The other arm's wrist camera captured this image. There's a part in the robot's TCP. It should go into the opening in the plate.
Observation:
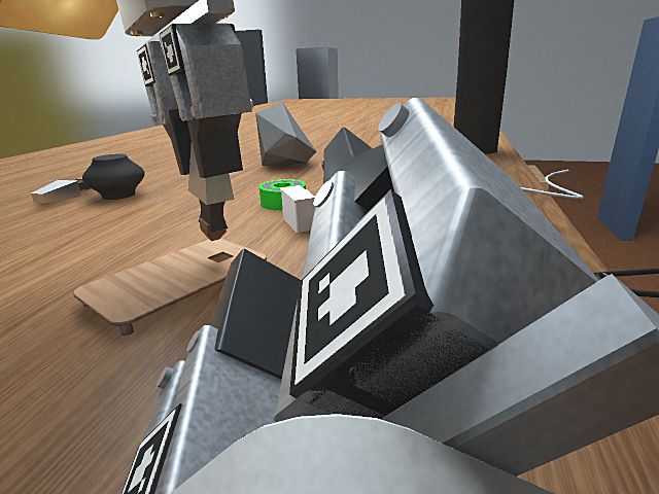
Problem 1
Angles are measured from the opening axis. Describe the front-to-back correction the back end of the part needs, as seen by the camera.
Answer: Leaning away from the camera
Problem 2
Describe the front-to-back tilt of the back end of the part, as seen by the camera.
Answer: Leaning toward the camera
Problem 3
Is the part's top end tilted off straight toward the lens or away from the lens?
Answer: Toward the lens, 6 degrees.
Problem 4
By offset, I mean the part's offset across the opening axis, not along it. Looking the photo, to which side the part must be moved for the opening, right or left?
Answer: Right
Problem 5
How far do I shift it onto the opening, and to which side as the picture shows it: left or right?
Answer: 2 mm to the right
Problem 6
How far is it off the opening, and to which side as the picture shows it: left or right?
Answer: 2 mm to the left
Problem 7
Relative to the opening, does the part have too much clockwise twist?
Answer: Yes.
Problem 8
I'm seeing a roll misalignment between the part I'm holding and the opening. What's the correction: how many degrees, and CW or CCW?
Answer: 11° CCW
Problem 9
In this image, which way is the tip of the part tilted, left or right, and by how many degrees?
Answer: Left, 4 degrees
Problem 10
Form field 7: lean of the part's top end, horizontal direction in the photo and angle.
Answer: Right, 4°
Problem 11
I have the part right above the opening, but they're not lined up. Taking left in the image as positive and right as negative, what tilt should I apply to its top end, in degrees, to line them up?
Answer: 4°
